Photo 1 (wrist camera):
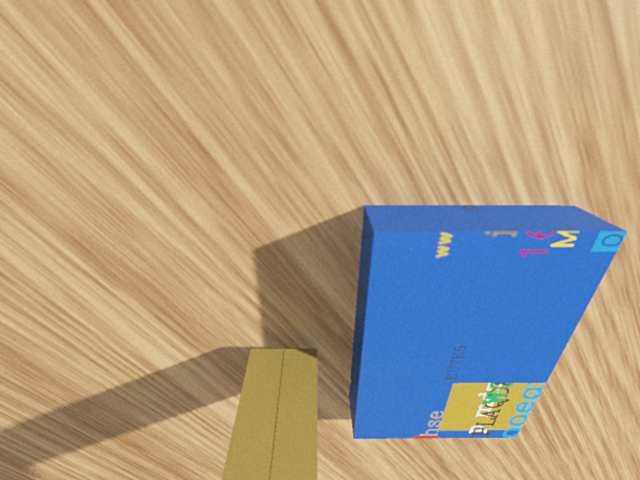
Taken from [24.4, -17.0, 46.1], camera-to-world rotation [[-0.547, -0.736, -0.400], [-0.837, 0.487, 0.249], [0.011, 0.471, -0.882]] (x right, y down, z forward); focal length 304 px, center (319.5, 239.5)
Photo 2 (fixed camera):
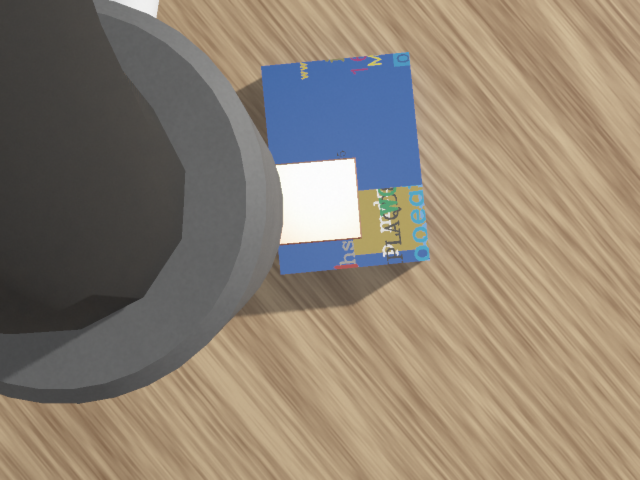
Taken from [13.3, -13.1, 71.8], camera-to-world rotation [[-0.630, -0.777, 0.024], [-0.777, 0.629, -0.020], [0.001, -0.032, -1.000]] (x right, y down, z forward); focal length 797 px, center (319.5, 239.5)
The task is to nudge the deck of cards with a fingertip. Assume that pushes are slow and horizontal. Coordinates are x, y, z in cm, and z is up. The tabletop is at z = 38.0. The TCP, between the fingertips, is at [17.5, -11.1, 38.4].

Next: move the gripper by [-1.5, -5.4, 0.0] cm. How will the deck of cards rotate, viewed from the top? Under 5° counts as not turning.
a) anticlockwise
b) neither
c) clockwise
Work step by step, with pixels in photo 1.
The push goes from [285, 362] to [440, 325].
In photo 1, it goes mostly right.
The center of mass is at [450, 336]. Projected to the push's height, it's at [445, 327].
The push's line passes through the center of mass.
Pushing right, through the center of mass, slides it with almost no turn.
Answer: b
